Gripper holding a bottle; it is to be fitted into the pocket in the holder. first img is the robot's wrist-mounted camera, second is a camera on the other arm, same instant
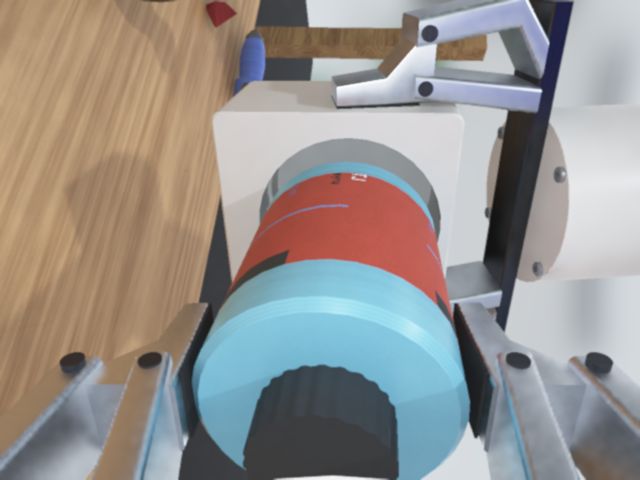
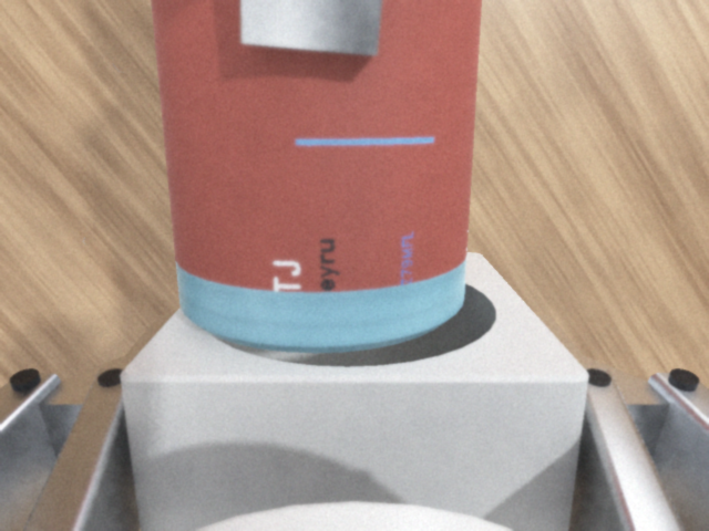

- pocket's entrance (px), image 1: (348, 226)
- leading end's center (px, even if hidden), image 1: (347, 241)
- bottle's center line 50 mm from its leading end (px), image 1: (335, 340)
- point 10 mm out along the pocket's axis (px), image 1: (346, 240)
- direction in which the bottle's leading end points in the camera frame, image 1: [0.11, -0.48, 0.87]
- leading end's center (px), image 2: (324, 298)
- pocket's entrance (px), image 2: (349, 302)
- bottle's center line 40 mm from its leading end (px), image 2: (320, 98)
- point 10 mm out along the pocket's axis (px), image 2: (348, 255)
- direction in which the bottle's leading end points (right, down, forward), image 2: [0.00, 0.96, 0.27]
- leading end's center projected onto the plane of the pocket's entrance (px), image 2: (324, 301)
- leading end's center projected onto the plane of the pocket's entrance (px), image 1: (347, 239)
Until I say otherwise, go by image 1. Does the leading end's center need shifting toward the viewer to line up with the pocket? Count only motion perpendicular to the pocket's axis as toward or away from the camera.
yes
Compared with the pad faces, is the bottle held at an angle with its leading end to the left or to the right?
right
